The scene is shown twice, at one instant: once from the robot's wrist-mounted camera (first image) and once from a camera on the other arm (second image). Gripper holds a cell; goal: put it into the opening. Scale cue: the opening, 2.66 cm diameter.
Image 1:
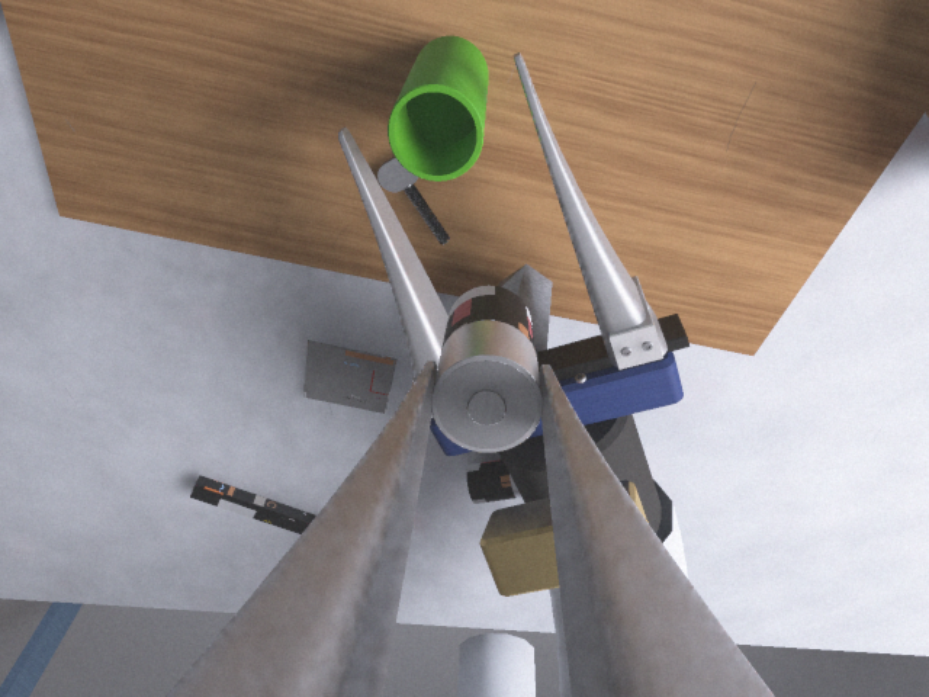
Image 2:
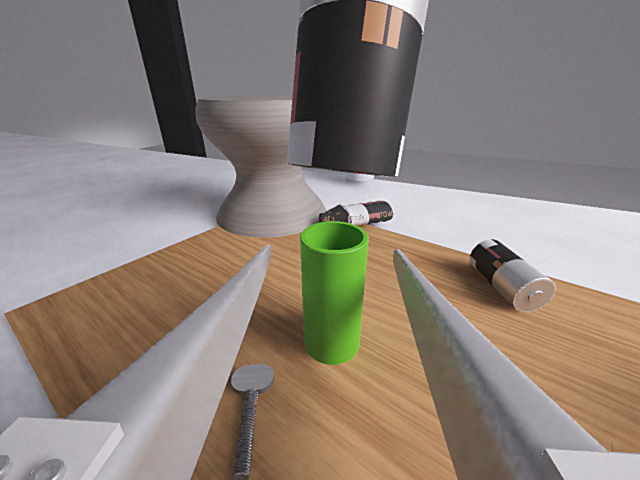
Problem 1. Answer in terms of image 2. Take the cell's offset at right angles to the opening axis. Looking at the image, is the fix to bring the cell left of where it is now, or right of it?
The fix is to bring it left.

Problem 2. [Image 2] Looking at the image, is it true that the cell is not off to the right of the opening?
No

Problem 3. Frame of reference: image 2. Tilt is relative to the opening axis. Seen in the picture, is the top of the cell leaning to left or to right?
right

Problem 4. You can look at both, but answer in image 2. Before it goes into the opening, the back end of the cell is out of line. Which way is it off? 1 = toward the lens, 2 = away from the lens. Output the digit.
2

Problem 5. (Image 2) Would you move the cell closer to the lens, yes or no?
No

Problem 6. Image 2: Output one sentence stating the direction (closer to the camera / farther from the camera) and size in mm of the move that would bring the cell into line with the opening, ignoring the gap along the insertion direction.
Move it 47 mm farther from the camera.
